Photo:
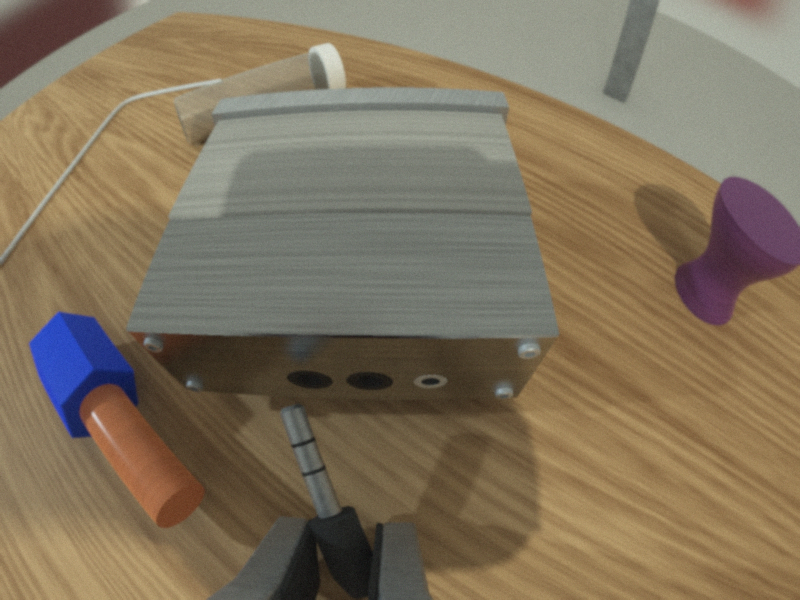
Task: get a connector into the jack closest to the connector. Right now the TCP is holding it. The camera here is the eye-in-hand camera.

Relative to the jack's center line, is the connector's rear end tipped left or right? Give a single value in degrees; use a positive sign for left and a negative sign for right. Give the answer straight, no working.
-25
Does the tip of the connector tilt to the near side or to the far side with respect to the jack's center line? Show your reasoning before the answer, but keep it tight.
If it were straight, the connector would be seen about 72° from end-on
It's seen about 91° from end-on
Its rear end leans 91 - 72 = 19° to the far side, so its tip points to the near side
So: Near side
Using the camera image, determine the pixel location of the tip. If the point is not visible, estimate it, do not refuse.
(290, 406)
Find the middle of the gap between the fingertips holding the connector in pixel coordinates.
(347, 554)
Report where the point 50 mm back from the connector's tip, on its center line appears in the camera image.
(359, 580)
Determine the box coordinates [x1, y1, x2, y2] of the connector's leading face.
[282, 403, 298, 408]
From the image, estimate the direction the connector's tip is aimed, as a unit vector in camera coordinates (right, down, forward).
[-0.33, -0.93, 0.14]
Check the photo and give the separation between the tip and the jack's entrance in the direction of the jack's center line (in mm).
7.2 mm
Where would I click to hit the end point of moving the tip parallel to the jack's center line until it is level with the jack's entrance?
(293, 379)
